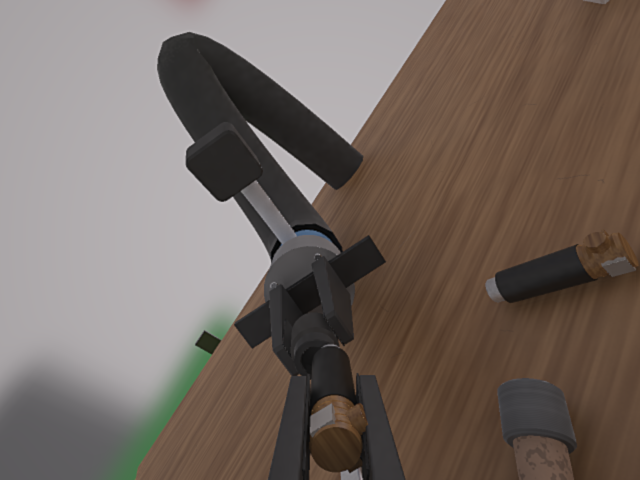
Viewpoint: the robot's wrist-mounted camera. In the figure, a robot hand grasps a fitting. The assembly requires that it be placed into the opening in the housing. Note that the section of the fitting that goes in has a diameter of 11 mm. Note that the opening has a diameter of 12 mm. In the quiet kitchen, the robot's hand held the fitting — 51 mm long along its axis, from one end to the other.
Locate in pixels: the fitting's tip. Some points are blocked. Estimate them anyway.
(330, 356)

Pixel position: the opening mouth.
(316, 360)

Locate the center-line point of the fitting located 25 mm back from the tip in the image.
(332, 392)

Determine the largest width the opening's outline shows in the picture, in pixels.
29

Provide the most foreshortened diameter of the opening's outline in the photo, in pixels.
27

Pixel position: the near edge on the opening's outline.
(314, 346)

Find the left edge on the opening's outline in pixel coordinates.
(301, 362)

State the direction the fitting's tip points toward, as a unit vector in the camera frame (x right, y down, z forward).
[0.00, -0.12, 0.99]

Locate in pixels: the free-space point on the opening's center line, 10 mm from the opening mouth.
(317, 374)

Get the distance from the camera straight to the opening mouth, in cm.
14.5 cm

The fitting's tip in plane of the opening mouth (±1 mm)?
Yes

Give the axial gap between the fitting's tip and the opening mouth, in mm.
0.5

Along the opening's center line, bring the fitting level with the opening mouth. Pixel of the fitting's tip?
(330, 356)

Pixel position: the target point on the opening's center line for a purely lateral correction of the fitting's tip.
(316, 361)

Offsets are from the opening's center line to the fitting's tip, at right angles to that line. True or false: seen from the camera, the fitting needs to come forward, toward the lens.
False

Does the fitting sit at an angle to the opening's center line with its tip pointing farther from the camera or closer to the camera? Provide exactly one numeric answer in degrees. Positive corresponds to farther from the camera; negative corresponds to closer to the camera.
3

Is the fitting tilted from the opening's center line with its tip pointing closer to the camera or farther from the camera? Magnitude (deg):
3 deg farther

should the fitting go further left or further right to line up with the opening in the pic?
further left

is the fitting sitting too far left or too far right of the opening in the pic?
too far right

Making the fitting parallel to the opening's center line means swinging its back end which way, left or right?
Right
